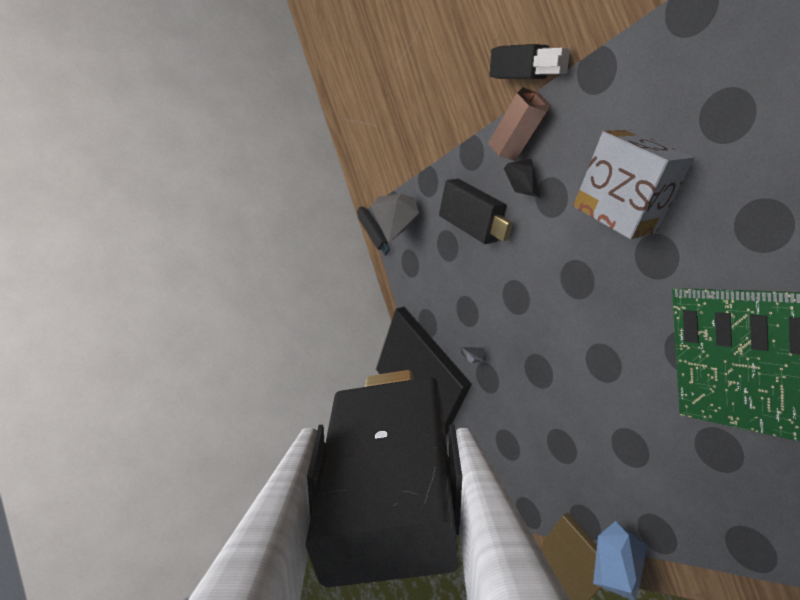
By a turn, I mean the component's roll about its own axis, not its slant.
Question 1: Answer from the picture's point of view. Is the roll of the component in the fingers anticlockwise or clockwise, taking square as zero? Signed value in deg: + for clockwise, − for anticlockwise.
-11

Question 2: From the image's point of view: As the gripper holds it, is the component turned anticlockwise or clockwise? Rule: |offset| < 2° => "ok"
anticlockwise

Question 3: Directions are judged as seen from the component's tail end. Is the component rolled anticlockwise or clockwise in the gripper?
anticlockwise
